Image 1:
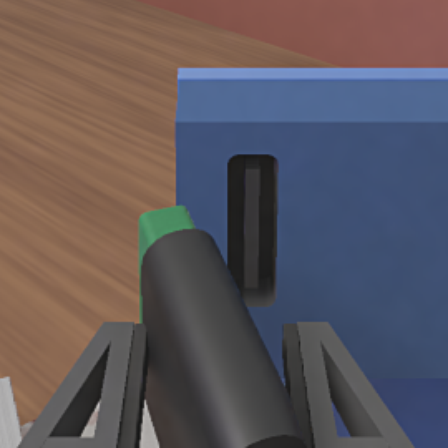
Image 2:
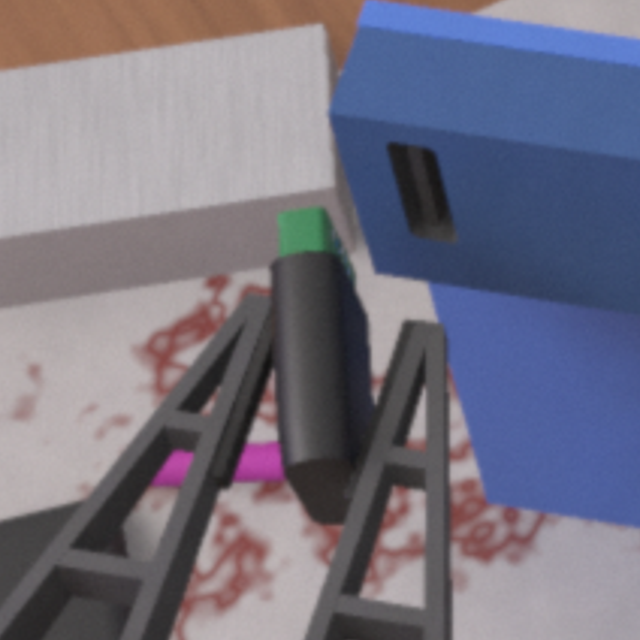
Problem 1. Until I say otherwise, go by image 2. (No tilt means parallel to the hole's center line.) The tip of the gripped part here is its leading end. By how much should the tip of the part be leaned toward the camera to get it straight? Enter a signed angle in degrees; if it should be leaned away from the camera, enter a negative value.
-3°
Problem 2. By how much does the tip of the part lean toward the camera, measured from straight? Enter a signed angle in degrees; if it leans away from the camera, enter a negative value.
3°
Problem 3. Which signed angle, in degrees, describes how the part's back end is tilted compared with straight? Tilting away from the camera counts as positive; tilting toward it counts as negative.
+3°
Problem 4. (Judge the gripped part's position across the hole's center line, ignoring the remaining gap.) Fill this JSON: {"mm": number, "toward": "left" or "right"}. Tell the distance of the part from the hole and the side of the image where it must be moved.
{"mm": 13, "toward": "right"}
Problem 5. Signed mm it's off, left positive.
13 mm
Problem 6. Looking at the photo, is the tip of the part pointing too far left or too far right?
It's pointing too far left.
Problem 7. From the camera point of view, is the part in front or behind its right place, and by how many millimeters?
Behind, 6 mm
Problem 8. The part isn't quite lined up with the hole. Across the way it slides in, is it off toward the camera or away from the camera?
away
